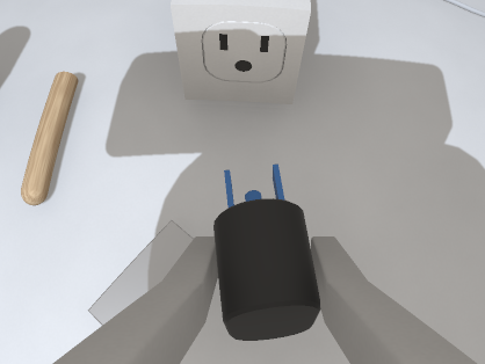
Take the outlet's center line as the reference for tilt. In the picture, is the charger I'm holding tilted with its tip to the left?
Yes

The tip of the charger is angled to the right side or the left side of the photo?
It is angled to the left side.

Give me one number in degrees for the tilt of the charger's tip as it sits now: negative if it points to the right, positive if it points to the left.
+9°

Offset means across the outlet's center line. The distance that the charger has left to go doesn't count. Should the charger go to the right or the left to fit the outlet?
It should go to the left.

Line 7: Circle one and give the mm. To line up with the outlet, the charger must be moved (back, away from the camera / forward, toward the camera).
Forward, toward the camera, 4.6 mm

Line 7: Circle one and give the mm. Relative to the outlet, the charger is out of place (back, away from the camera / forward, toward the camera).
Back, away from the camera, 4.6 mm

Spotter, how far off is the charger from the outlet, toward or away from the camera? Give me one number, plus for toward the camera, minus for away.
-4.6 mm

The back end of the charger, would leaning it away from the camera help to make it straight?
Yes

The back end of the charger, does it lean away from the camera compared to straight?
No

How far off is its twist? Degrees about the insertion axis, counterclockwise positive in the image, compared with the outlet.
+3

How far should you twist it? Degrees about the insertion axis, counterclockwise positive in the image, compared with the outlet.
-3
